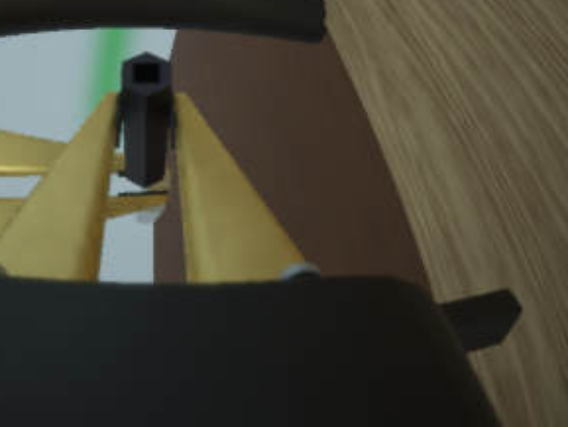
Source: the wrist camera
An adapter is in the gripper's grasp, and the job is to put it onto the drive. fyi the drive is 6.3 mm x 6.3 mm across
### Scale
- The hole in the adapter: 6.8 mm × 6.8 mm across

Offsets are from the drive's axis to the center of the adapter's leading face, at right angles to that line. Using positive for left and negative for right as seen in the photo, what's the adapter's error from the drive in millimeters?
+6.4 mm
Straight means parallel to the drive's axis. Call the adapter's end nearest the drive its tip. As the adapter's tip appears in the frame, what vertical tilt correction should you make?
Tip tilted up
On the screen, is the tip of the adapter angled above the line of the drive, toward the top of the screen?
No
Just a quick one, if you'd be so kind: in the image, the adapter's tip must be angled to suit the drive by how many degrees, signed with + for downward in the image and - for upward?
-19.2°
